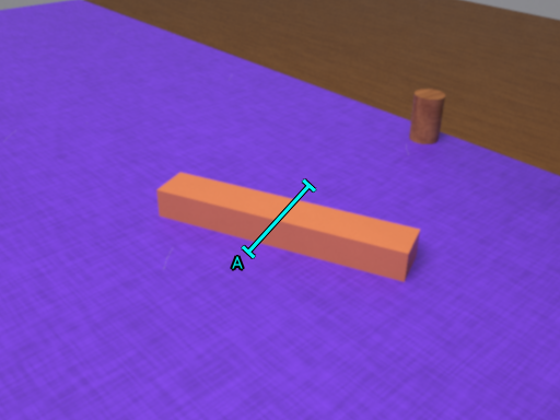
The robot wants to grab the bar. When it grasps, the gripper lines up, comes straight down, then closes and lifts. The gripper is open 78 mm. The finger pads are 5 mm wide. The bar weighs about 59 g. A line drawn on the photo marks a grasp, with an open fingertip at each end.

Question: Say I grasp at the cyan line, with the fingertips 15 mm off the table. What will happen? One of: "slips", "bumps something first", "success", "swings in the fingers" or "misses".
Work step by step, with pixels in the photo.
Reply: Open fingertips: (248, 252) and (309, 185)
Way in: clear.
The fingers overlap it by 3 mm from their tips.
Width at the pads: 24 mm
Once gripped, the pads press on it head-on.
Weight: about 59 g
Center of mass: (282, 222), 1 mm horizontally from the middle of where it's gripped
The pads can hold that.
Answer: success
